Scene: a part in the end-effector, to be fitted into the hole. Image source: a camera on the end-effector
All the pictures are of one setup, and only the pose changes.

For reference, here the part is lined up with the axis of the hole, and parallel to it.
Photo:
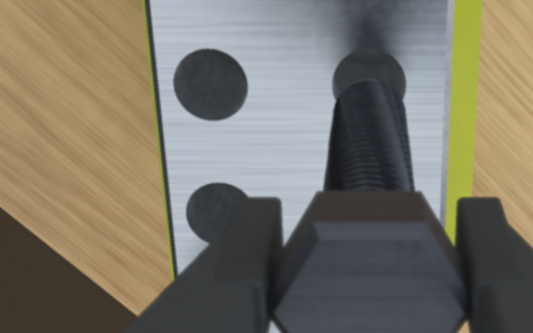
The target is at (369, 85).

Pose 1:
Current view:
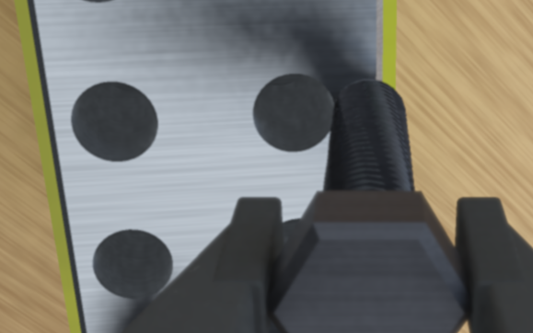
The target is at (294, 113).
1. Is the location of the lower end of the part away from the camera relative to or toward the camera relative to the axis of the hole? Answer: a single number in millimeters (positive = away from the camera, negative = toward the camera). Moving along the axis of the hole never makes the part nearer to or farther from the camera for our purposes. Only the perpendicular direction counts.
5.5
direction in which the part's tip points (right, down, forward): [0.00, -0.44, 0.90]

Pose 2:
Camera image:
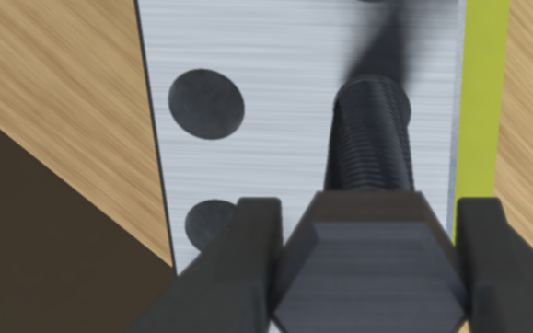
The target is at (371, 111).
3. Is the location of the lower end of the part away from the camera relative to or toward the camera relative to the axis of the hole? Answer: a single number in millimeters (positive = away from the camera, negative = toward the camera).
-2.3
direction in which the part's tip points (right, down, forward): [0.00, -0.44, 0.90]
